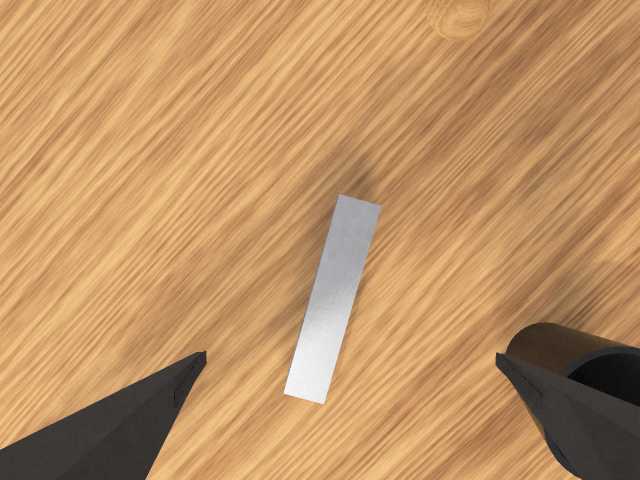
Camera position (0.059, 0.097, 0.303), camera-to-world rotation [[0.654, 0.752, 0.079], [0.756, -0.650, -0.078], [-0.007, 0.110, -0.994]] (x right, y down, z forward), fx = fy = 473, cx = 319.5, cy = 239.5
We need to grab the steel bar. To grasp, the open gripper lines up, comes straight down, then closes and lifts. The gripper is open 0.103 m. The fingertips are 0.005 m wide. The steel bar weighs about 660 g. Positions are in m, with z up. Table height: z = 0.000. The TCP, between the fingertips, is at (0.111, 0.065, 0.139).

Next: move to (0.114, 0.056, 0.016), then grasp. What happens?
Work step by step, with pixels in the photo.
Open fingertips: (248, 298) and (414, 298)
Their height above the table: 0.016 m
Way in: clear.
The fingers overlap it by 0.011 m from their tips.
Width at the pads: 0.027 m
Once gripped, the pads press on it about 15° from head-on.
Weight: about 660 g
Center of mass: (331, 296), 0.001 m horizontally from the middle of where it's gripped
The pads can hold that.
Answer: It's held firmly, and lifts cleanly.

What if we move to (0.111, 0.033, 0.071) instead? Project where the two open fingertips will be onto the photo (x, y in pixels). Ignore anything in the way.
(193, 348) and (397, 349)

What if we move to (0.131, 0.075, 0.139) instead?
(264, 379) and (551, 381)

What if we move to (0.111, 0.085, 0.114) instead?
(258, 303) and (511, 304)
